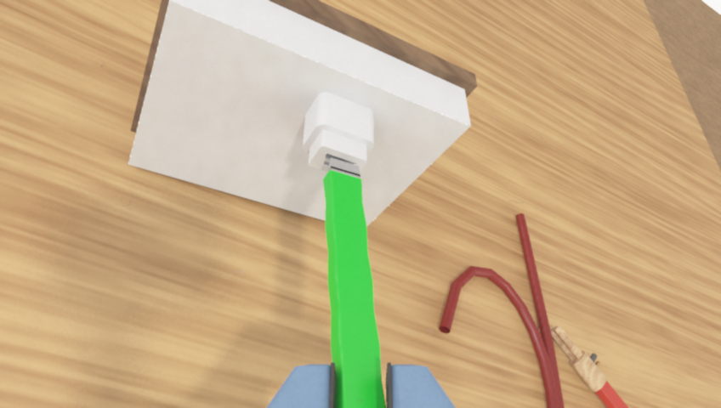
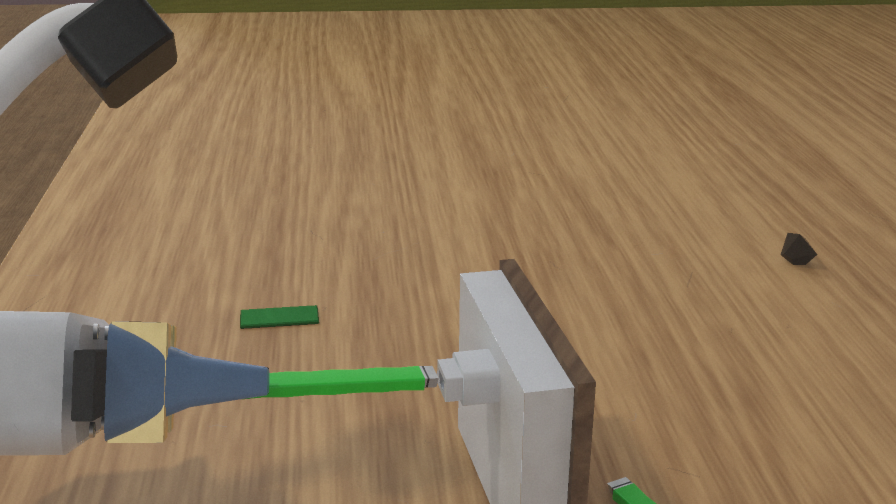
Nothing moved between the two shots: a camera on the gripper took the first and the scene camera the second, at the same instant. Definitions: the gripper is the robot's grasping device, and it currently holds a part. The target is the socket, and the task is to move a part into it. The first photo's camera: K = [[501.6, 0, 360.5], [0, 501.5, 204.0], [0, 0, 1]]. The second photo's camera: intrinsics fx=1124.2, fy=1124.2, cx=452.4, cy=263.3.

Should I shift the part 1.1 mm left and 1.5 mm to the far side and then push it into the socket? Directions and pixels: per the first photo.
Not yet. Tilt the part's rear end 4° left and 4° to the far side, pivoting on its tip. Then make that move, and push it straight in.
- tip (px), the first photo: [341, 166]
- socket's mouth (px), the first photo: [337, 163]
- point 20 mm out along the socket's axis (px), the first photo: [335, 223]
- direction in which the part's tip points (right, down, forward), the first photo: [-0.08, -0.78, 0.62]
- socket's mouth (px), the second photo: [441, 380]
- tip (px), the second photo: [435, 377]
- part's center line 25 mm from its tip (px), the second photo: [364, 380]
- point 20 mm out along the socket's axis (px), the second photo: [384, 386]
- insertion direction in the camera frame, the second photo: [0.98, -0.08, 0.20]
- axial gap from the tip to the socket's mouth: 2.3 mm
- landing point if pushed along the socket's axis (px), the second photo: [441, 376]
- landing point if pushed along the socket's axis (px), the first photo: [341, 160]
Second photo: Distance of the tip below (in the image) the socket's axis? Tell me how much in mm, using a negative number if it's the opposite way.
-1.4
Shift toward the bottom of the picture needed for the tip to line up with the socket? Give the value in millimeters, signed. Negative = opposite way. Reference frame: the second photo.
1.4
